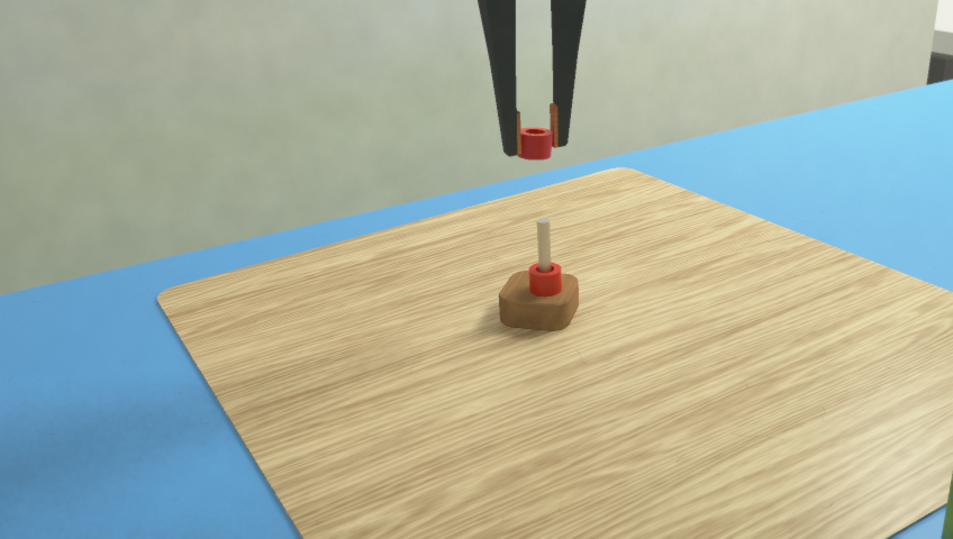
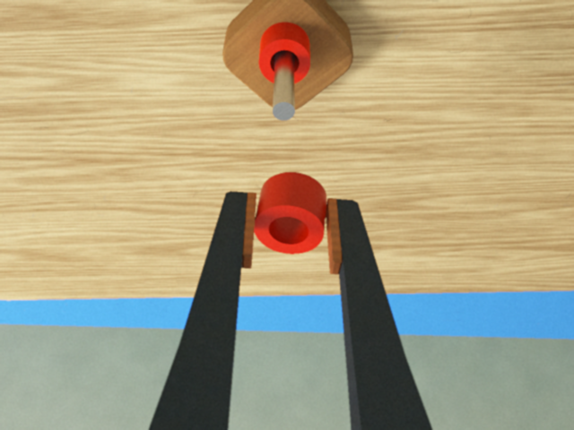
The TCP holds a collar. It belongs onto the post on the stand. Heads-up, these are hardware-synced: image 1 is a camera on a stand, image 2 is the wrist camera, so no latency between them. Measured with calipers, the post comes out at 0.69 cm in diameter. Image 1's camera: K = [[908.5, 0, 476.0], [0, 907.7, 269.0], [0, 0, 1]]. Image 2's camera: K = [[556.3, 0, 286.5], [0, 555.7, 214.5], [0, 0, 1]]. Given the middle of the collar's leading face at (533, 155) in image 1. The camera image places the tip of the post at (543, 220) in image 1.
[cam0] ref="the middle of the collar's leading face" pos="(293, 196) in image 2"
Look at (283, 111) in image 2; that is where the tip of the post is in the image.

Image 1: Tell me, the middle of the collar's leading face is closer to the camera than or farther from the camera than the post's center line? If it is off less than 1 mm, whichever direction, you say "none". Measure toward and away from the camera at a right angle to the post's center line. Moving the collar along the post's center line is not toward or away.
none
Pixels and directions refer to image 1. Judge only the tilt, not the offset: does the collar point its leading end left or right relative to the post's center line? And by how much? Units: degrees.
Left, 5°
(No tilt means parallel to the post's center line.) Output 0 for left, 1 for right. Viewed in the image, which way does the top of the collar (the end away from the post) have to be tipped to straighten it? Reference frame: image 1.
0
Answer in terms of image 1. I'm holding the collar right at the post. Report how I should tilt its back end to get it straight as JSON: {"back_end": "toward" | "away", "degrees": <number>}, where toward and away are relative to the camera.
{"back_end": "toward", "degrees": 3}
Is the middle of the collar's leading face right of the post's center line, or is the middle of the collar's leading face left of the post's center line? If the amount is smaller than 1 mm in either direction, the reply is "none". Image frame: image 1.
Left
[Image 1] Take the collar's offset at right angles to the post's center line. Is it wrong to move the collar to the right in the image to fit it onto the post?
No
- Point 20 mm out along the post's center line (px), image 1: (541, 184)
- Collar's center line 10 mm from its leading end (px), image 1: (534, 136)
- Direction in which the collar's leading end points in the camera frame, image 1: [-0.03, 0.92, 0.38]
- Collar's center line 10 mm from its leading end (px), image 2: (289, 223)
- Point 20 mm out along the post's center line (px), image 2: (282, 153)
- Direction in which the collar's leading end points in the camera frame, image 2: [0.11, -0.71, 0.70]
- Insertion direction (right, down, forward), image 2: [0.01, -0.72, 0.70]
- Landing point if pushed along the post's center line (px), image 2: (293, 116)
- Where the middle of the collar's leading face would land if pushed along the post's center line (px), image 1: (536, 220)
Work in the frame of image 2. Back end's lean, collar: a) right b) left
b
